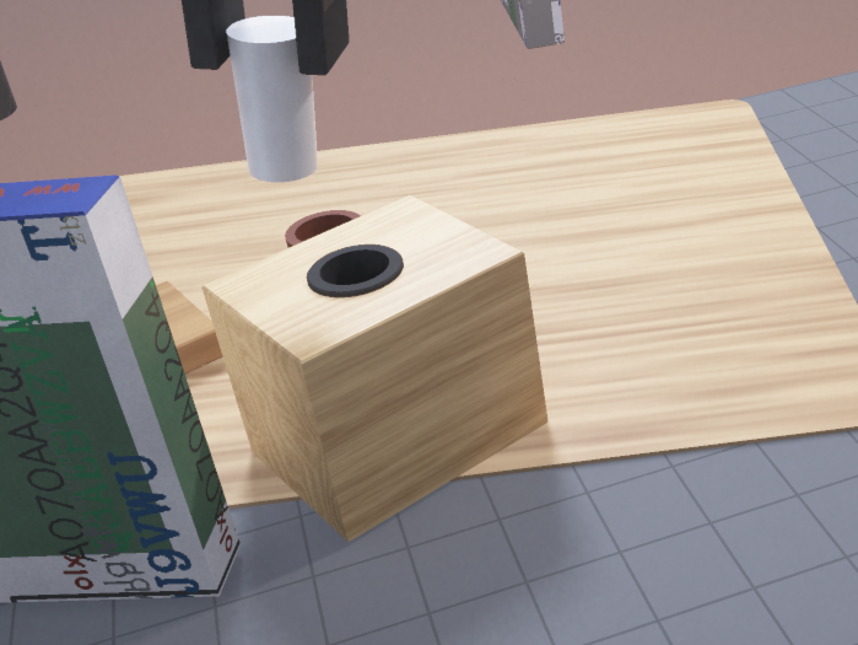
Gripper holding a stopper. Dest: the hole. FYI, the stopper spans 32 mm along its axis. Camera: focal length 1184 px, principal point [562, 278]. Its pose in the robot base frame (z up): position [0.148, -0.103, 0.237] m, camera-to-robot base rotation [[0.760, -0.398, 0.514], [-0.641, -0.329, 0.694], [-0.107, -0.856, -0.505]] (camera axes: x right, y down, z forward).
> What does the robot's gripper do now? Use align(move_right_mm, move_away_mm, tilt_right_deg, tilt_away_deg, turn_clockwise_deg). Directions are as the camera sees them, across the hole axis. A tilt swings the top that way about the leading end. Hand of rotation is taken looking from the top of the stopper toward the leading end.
align(10.6, -0.2, -7, 3, 0)
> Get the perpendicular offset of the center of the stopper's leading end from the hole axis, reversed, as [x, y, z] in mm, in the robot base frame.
[9.6, -4.5, 0.0]
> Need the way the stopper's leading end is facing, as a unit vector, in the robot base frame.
[-0.09, 0.09, -0.99]
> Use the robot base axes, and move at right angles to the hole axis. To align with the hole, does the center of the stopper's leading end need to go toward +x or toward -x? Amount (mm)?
+x, 10 mm
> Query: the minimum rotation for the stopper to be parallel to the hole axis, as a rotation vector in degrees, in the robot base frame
[-5, -5, 0]
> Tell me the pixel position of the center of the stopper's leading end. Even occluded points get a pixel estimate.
[283, 167]
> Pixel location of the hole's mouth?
[354, 266]
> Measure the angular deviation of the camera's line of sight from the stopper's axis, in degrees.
64.7 degrees
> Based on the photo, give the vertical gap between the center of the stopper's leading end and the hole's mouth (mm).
29 mm
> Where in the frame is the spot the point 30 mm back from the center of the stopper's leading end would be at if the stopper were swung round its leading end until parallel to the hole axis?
[251, 40]
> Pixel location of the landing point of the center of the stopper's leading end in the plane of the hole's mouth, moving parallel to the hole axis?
[310, 276]
